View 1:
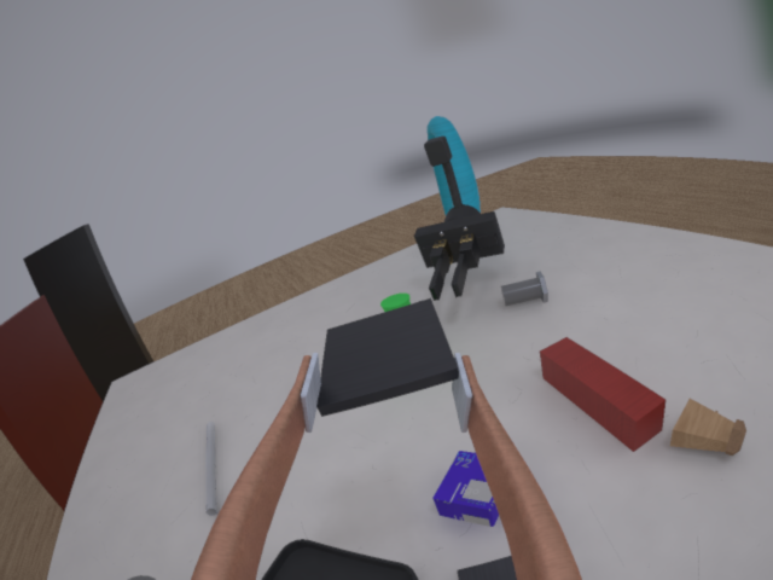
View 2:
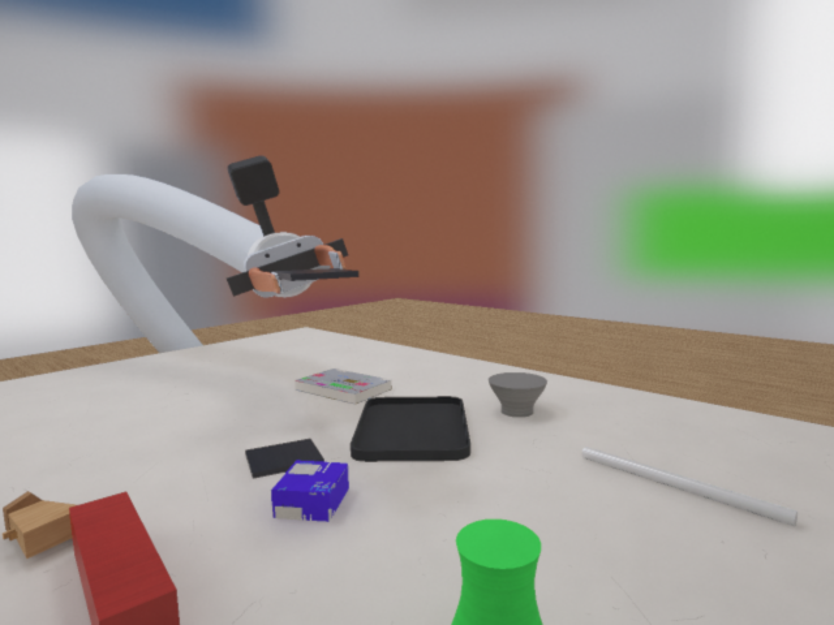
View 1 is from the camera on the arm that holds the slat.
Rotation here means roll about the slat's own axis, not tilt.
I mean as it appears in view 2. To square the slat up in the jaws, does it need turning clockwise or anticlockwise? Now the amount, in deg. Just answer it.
anticlockwise, 17°

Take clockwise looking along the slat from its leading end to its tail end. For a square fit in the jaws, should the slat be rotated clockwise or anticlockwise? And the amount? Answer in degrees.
anticlockwise, 17°

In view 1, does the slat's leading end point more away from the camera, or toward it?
away
